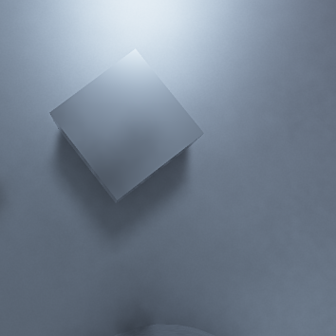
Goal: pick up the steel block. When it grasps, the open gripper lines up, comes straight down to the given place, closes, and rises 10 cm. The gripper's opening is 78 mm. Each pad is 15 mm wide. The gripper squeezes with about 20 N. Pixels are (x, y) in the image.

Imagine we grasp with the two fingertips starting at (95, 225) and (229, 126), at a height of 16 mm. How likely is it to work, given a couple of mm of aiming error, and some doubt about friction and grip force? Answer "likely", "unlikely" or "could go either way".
could go either way
